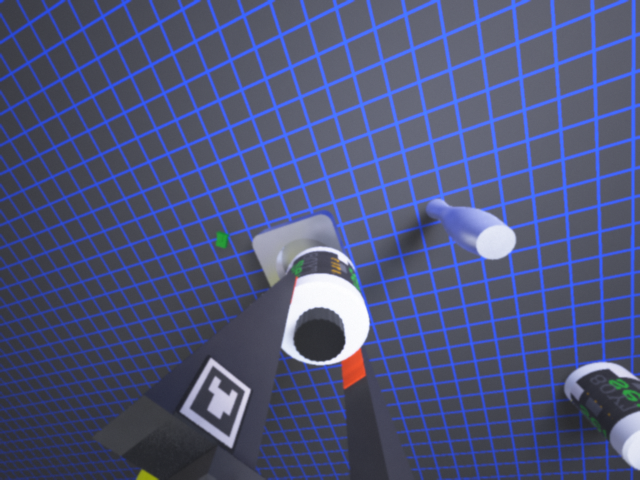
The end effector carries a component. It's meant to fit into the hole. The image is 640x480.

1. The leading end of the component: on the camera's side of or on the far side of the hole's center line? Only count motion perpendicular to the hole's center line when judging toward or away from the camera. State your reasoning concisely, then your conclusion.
Leading end at (321, 279), hole at (307, 268)
Gap along the axis ≈ 27.5 mm
Pushed straight in, it lands at (324, 266)
Its miss has a component of 8.0 px towards the camera
Scale that way ≈ 0.91 px/mm
Offset = 8.0 / 0.91 = 8.8 mm
Answer: Camera's side
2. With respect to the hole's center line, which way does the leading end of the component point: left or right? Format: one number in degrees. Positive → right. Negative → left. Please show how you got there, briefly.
Leading end at (321, 279)
50 mm back along its center line: (320, 312)
If it were straight, that would be at (312, 312)
The difference has a component of 7.7 px right
At about 1.45 px/mm, that's 7.7 / 1.45 = 5.3 mm
Its back end leans asin(5.3 / 50) = 6° that way, so its leading end points left
Answer: -6
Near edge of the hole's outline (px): (316, 240)
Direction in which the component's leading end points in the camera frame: [0.02, -0.31, 0.95]
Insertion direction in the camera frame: [0.13, -0.30, 0.94]
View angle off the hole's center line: 27°
